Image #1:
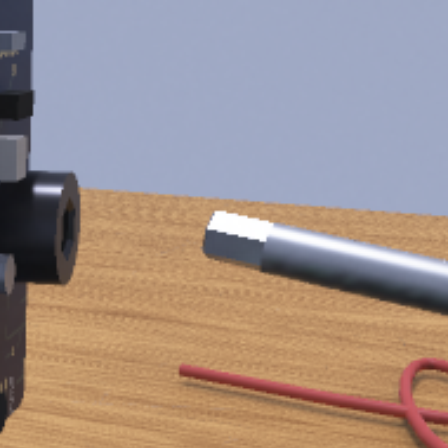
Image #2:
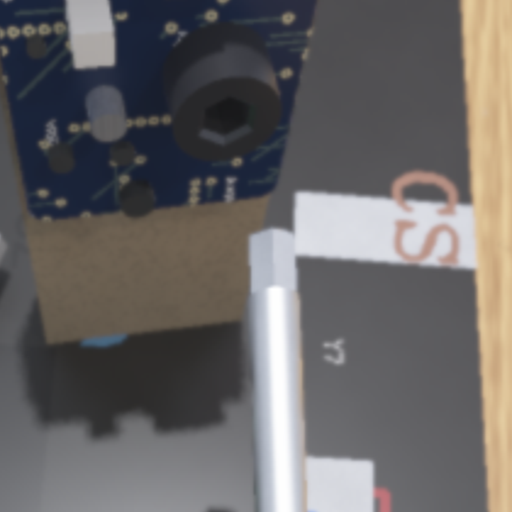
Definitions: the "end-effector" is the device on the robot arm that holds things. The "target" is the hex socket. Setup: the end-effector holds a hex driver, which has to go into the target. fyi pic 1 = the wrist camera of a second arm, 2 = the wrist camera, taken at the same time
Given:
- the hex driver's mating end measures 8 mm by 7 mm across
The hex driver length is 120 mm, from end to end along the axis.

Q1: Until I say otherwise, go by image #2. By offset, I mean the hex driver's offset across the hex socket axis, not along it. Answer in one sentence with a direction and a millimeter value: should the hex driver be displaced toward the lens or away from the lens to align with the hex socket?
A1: It should be displaced 0.9 mm toward the lens.

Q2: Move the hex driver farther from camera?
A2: No

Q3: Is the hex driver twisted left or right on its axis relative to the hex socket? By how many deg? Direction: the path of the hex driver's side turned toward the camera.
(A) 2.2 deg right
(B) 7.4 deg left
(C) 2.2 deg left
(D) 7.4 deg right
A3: B

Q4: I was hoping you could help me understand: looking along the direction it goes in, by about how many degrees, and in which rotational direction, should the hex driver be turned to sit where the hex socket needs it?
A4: 7.4° clockwise

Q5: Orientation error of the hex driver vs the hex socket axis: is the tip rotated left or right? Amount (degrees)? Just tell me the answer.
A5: 10.1 deg right

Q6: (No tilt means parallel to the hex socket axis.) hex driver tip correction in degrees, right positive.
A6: -10.1

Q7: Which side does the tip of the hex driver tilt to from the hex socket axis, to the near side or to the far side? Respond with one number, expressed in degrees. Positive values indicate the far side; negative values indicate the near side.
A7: -6.1

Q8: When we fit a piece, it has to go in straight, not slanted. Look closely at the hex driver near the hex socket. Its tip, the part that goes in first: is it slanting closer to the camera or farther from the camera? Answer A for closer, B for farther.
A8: A

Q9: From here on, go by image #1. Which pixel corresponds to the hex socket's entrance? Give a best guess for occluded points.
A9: (68, 229)

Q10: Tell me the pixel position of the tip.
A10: (209, 234)

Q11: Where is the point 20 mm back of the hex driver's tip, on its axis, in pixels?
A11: (329, 261)

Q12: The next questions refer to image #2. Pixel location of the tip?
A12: (271, 238)

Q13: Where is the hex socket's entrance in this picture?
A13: (227, 121)

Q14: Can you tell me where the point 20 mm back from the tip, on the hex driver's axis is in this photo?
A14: (275, 359)

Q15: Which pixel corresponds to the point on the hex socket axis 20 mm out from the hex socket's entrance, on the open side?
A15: (250, 224)

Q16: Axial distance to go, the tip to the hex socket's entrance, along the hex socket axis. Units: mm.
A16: 22.8 mm

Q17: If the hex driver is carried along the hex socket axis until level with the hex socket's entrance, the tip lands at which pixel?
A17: (244, 120)

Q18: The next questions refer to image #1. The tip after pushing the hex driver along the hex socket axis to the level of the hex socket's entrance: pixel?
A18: (72, 227)
